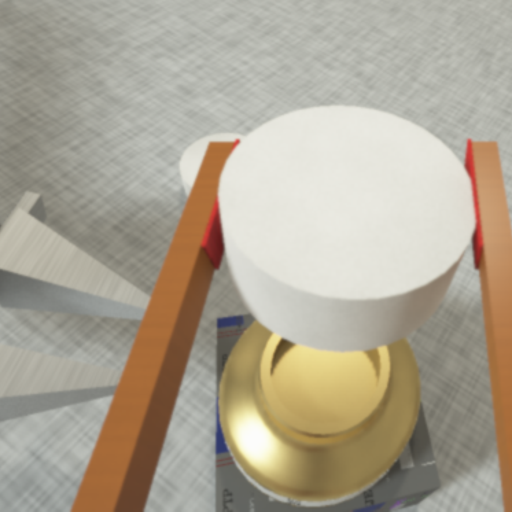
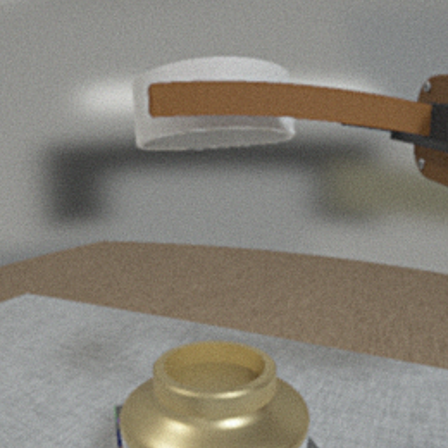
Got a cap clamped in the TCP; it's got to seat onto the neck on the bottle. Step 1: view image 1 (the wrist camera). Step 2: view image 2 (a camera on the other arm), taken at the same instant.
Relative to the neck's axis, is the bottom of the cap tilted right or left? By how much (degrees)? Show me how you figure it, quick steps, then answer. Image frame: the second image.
Bottom at (215, 140)
10 mm back along its center line: (213, 114)
If it were straight, that would be at (215, 114)
The difference has a component of 1.6 px left
At about 2.74 px/mm, that's 1.6 / 2.74 = 0.6 mm
Its top leans asin(0.6 / 10) = 3° that way, so its bottom points right
Final answer: 3 degrees right
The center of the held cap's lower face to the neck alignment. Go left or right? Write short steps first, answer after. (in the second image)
Bottom at (215, 140), neck at (214, 363)
Gap along the axis ≈ 89.9 mm
Pushed straight on, it lands at (217, 363)
Its miss has a component of 3.2 px right
Scale that way ≈ 2.37 px/mm
Offset = 3.2 / 2.37 = 1.4 mm
Final answer: left
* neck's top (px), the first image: (326, 364)
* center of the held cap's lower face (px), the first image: (344, 245)
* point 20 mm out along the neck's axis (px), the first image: (329, 344)
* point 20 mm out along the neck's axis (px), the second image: (214, 318)
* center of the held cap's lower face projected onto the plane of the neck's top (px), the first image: (326, 367)
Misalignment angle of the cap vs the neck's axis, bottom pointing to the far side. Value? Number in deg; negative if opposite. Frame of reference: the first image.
-3
